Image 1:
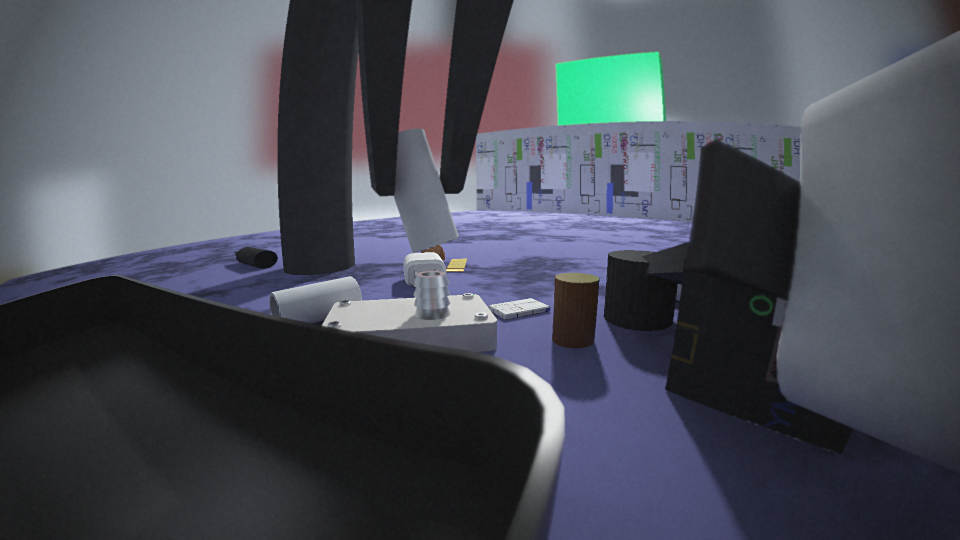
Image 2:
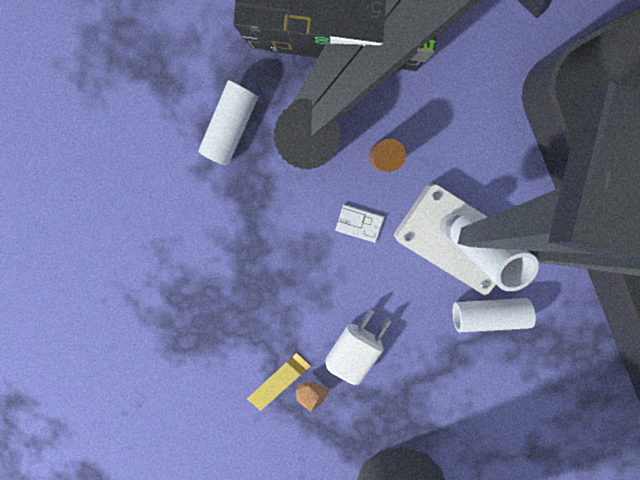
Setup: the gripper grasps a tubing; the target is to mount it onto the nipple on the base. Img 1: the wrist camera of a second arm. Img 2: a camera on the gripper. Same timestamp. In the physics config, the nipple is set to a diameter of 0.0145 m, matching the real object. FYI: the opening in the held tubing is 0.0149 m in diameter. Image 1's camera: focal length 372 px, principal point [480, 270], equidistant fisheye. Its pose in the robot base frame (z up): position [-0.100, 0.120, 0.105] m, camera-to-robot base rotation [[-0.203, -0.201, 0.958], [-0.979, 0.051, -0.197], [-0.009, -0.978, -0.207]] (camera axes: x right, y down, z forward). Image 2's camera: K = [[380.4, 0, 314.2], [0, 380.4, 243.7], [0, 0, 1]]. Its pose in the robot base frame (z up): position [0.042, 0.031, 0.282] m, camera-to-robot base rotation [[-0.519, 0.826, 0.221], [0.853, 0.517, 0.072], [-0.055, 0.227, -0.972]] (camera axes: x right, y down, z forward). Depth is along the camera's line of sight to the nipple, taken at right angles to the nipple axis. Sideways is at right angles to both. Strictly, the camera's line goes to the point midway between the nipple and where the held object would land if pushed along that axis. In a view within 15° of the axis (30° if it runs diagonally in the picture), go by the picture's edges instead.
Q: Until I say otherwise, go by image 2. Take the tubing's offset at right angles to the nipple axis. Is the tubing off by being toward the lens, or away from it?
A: Toward the lens, 2.0 mm.
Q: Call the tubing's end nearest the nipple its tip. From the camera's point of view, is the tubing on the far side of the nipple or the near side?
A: The near side
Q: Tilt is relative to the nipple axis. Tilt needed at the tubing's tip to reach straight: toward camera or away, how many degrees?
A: Away, 16°
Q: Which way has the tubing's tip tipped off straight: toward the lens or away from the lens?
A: Toward the lens, by 16°.
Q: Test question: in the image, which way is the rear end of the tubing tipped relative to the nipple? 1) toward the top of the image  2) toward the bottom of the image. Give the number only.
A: 2
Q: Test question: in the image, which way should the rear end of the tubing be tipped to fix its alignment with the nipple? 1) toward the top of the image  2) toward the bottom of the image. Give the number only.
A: 1
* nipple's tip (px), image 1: [430, 274]
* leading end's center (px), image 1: [435, 245]
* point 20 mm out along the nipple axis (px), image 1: [429, 222]
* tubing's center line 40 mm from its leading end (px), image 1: [403, 145]
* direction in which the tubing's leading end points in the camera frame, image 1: [0.31, 0.94, 0.15]
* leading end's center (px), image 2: [467, 229]
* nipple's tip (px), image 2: [461, 230]
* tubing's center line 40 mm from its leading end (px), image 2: [513, 269]
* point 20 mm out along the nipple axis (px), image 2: [474, 238]
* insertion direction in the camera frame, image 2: [0.05, -0.23, 0.97]
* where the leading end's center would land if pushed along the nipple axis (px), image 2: [460, 225]
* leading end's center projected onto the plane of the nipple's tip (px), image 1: [436, 274]
